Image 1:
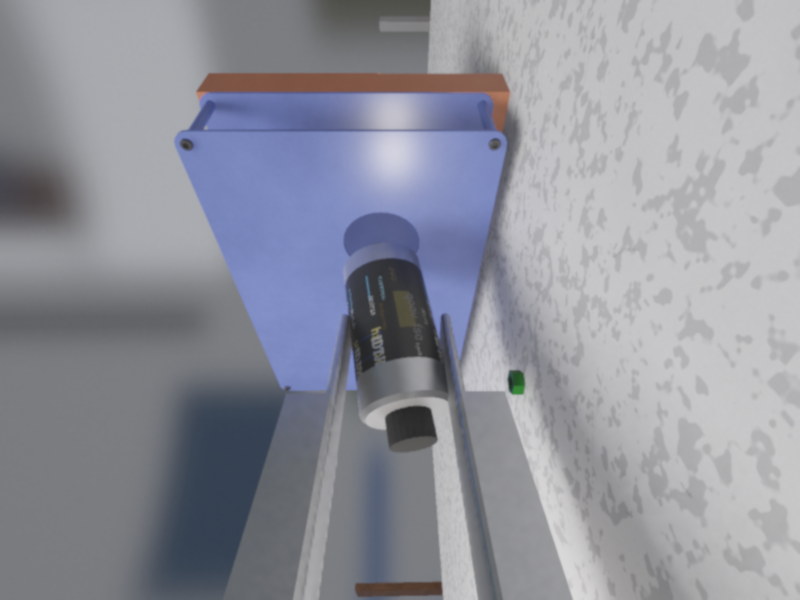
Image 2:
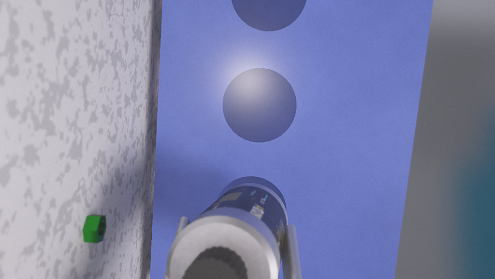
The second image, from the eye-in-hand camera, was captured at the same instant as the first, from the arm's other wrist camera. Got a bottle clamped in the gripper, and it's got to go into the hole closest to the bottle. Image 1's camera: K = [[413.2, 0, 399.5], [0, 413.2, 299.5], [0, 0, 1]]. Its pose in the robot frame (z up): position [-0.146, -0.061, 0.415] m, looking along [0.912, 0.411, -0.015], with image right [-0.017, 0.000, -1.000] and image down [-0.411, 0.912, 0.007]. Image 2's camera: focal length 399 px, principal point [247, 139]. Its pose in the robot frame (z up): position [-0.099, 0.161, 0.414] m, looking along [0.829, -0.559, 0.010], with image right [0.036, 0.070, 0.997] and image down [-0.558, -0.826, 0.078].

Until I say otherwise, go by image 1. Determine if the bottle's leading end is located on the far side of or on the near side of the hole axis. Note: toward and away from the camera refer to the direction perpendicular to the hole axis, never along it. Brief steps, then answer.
Image 1: leading end at [381, 265], hole at [381, 242]
Image 2: leading end at [251, 218], hole at [250, 211]
Let g be the gap along the axis, d the offset away from image 1's camera, and s the offset to the right in image 1
s ≈ 0.0 mm
In image 1 it looks 11.4 mm out along the axis: 0.67 g + 0.74 d = 11.4
In image 2 it looks 4.0 mm out along the axis: 0.32 g - 0.94 d - 0.13 s = 4.0
Solving: g = 15.8 mm, d = 1.1 mm
=> far side

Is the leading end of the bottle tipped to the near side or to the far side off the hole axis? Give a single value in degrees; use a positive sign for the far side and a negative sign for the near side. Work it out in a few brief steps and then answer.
If it were straight, the bottle would be seen about 45° from end-on
It's seen about 51° from end-on
Its rear end leans 51 - 45 = 6° to the far side, so its leading end points to the near side
=> -6

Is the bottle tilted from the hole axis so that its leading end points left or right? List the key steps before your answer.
Leading end at [381, 265]
50 mm back along its center line: [397, 353]
If it were straight, that would be at [379, 348]
The difference has a component of 17.8 px right
At about 2.31 px/mm, that's 17.8 / 2.31 = 7.7 mm
Its rear end leans asin(7.7 / 50) = 9° that way, so its leading end points left
=> left
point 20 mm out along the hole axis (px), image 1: [381, 270]
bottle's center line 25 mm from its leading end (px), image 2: [243, 231]
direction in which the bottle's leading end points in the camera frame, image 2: [0.14, -0.04, 0.99]
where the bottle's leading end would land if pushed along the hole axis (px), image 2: [251, 209]
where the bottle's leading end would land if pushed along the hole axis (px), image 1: [381, 244]
